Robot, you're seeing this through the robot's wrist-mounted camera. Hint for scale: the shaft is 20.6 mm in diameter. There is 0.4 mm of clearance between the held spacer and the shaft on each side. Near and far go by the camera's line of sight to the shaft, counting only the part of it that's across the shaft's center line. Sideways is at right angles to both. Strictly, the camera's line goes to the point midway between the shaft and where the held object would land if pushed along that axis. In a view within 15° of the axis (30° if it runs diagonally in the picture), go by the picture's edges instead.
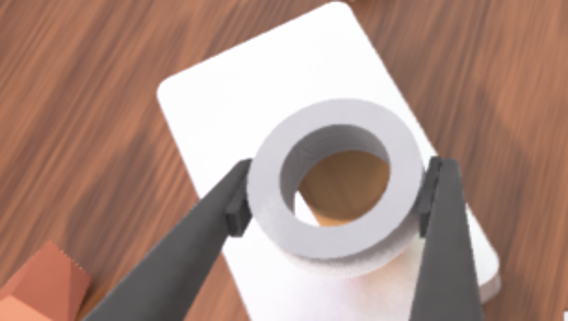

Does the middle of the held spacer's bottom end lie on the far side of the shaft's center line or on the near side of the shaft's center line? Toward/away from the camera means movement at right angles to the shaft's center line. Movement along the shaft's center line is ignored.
Near side
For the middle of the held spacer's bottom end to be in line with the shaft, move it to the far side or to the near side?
Far side
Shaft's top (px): (342, 166)
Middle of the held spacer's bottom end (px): (347, 197)
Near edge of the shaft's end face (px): (362, 206)
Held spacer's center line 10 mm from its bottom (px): (337, 178)
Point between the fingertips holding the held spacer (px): (350, 168)
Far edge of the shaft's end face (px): (323, 128)
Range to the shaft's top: 18.7 cm
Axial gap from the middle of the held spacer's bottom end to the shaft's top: 2 mm
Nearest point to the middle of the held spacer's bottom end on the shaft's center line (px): (341, 163)
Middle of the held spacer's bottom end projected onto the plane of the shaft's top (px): (349, 200)
